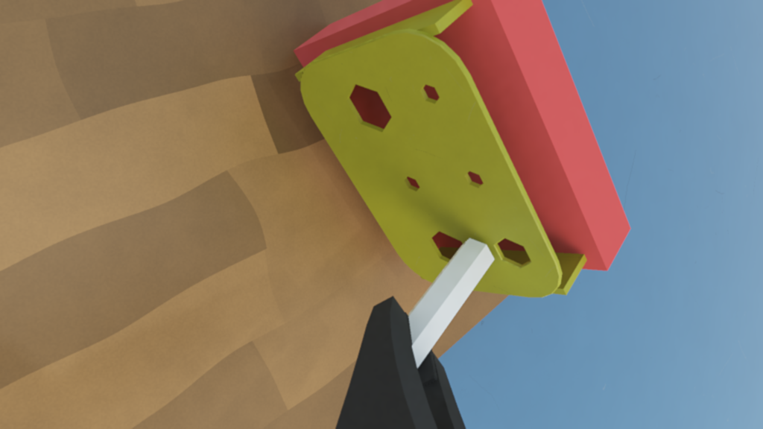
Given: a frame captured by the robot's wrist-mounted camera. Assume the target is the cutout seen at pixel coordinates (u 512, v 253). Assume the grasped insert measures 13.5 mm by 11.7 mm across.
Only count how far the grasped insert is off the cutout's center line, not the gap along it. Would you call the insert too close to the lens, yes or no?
No
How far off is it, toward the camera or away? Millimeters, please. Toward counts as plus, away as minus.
-9.5 mm
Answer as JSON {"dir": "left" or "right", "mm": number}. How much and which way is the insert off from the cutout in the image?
{"dir": "left", "mm": 10.1}
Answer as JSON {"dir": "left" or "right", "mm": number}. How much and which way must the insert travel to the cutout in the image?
{"dir": "right", "mm": 10.1}
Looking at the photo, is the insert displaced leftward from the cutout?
Yes
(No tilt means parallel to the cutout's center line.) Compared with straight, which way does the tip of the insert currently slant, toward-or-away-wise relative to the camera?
Away from the camera
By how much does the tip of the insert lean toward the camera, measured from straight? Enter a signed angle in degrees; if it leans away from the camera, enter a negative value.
-4°
